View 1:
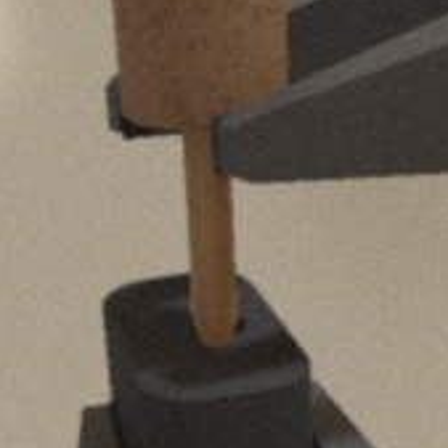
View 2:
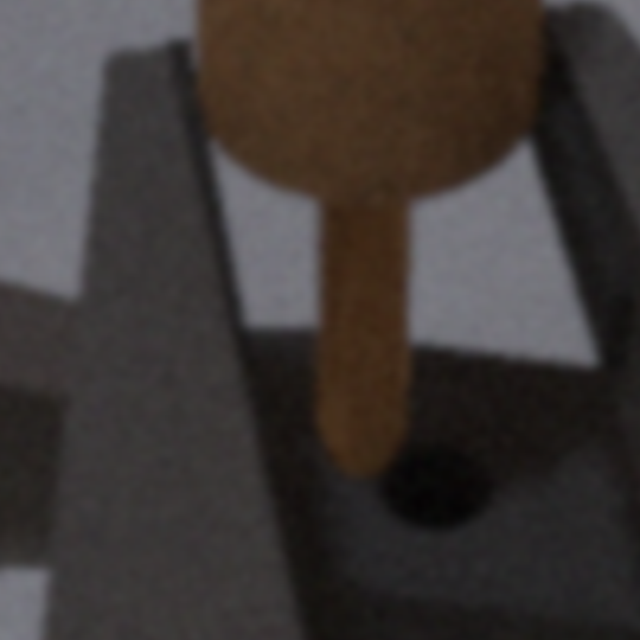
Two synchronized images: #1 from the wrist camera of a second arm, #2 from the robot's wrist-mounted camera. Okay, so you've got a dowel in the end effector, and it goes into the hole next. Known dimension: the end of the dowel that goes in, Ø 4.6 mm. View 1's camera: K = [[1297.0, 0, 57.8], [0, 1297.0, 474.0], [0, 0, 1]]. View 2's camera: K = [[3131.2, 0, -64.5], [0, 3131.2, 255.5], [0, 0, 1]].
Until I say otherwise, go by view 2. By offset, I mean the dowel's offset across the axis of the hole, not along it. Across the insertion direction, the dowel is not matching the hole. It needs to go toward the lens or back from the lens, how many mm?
Toward the lens, 2 mm.
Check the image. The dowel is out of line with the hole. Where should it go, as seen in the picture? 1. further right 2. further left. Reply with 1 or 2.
1
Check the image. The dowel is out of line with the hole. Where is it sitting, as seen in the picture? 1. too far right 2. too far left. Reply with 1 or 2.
2
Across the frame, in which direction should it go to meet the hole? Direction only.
right
